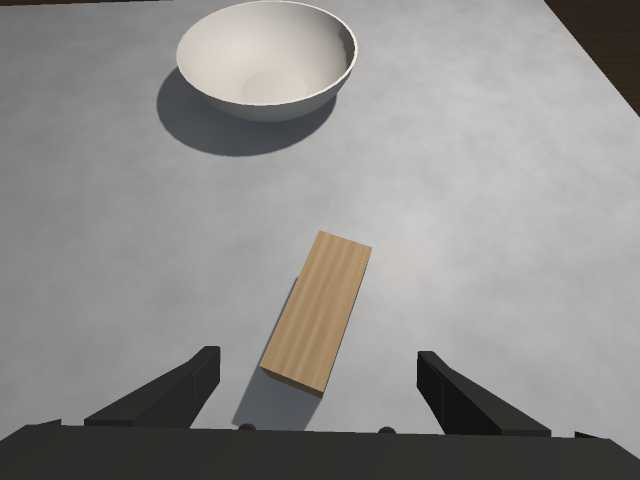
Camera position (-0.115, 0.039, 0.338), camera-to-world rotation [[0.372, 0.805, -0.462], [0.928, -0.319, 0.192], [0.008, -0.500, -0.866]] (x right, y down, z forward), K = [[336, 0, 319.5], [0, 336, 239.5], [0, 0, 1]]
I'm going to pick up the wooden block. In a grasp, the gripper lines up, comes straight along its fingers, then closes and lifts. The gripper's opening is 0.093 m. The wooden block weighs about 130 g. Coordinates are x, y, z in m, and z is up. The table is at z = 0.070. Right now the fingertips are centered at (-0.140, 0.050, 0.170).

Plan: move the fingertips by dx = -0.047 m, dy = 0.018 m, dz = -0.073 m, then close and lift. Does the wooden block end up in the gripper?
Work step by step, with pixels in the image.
Open fingertips: (254, 310) and (380, 313)
Their height above the table: 0.027 m
Way in: clear.
The fingers overlap it by 0.027 m from their tips.
Width at the pads: 0.054 m
Once gripped, the pads press on it head-on.
Weight: about 130 g
Center of mass: (320, 311)
The pads can hold that.
Answer: Yes.

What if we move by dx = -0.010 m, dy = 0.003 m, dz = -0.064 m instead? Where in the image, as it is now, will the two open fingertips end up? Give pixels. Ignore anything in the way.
(246, 365) and (388, 368)

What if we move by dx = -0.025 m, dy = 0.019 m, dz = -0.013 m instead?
(249, 310) and (417, 314)

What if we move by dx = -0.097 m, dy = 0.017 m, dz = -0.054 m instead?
(229, 243) and (352, 246)

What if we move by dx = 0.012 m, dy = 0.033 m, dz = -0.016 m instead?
(296, 367) and (475, 371)
